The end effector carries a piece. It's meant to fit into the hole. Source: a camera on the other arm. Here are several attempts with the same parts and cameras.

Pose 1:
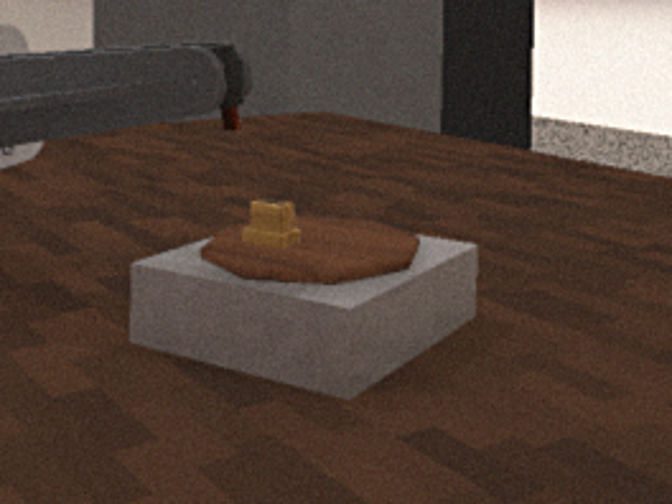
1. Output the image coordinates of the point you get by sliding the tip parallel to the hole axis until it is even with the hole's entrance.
(231, 205)
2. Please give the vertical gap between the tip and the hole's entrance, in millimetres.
22.4 mm

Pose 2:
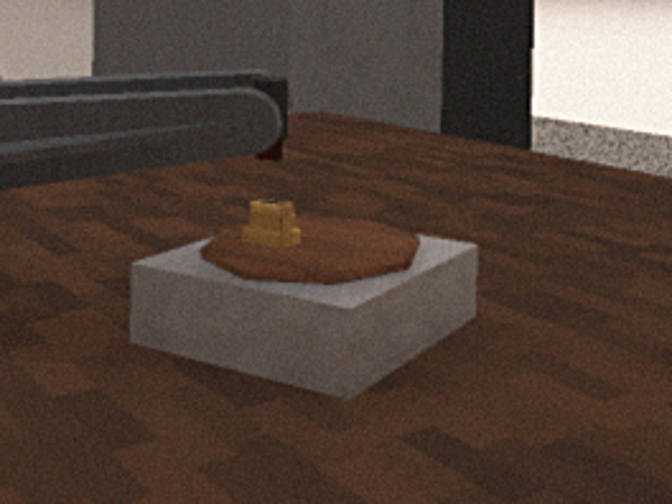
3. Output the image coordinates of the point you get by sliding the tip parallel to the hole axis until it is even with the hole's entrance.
(268, 201)
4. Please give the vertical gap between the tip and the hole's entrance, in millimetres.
12.6 mm

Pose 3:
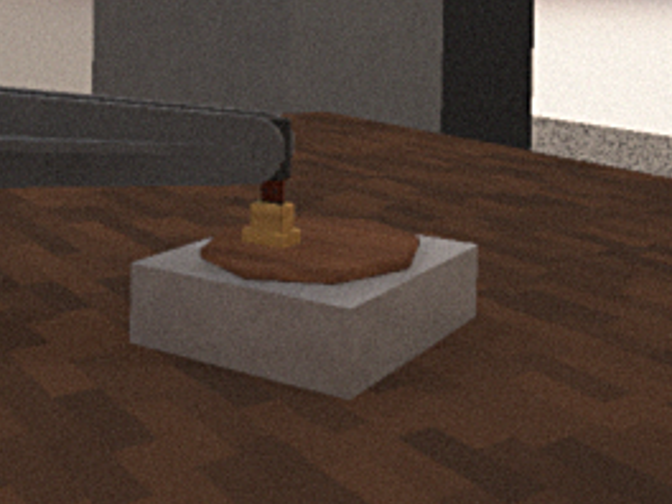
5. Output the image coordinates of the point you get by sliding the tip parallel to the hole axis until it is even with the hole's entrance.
(272, 202)
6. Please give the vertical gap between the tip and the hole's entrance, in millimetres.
0.5 mm

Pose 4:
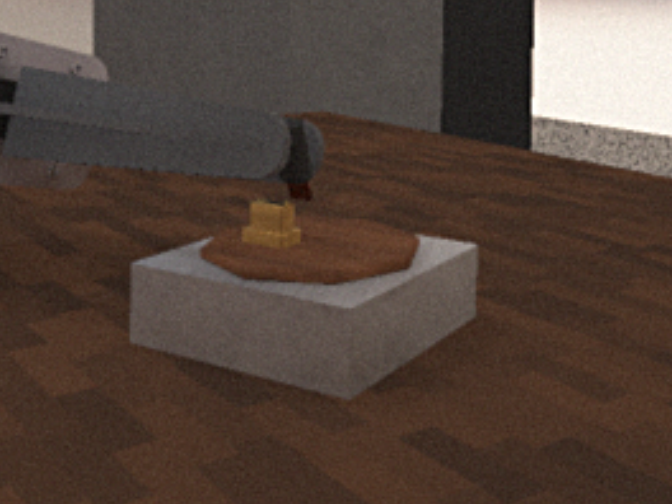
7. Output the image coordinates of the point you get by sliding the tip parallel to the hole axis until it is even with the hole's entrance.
(301, 199)
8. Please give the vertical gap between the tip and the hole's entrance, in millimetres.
0.5 mm

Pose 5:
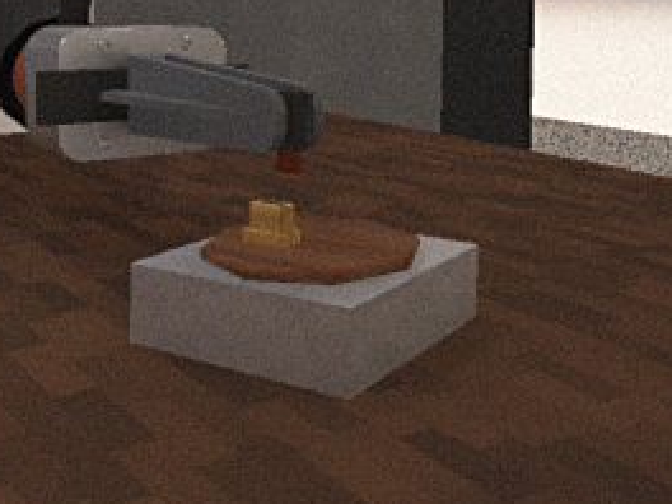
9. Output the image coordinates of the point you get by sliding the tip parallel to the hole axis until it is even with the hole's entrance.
(287, 197)
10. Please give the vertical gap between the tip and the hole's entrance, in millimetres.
7.8 mm

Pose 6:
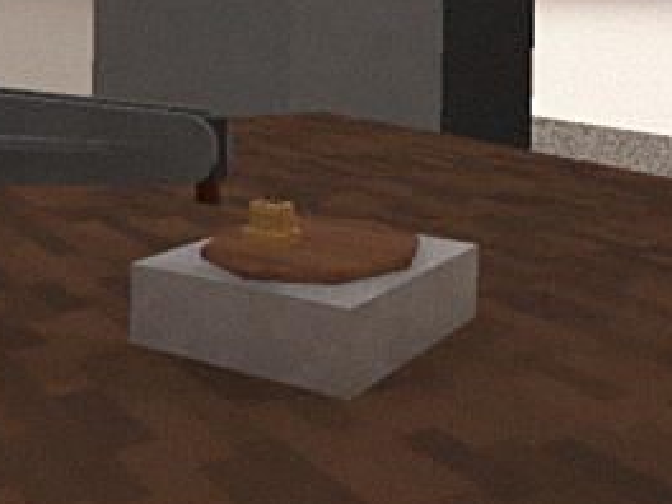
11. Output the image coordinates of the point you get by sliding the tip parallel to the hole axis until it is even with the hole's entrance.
(207, 212)
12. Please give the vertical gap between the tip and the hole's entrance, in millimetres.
2.6 mm

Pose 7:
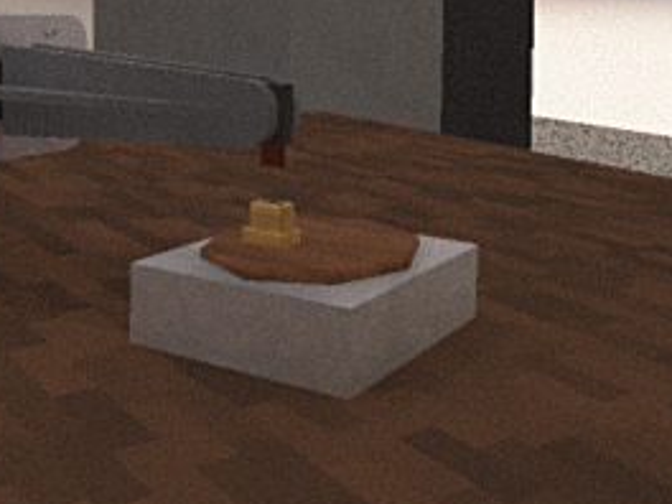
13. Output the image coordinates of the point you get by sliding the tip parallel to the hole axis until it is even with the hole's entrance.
(272, 202)
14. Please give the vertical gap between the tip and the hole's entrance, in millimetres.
10.9 mm

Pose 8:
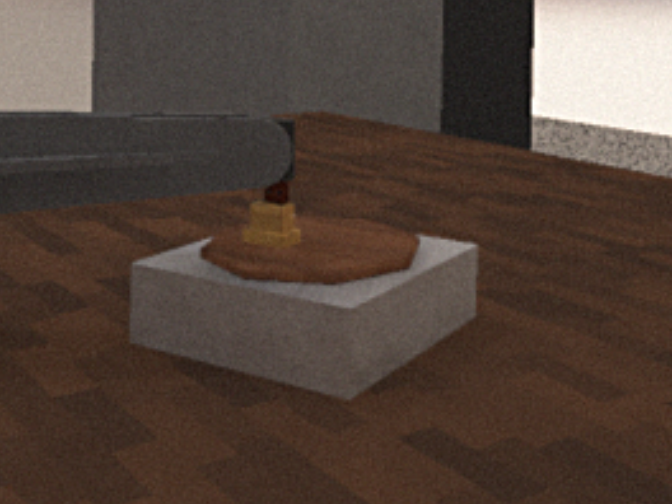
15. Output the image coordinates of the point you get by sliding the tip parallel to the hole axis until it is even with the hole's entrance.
(276, 202)
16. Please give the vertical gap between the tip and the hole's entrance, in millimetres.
0.2 mm
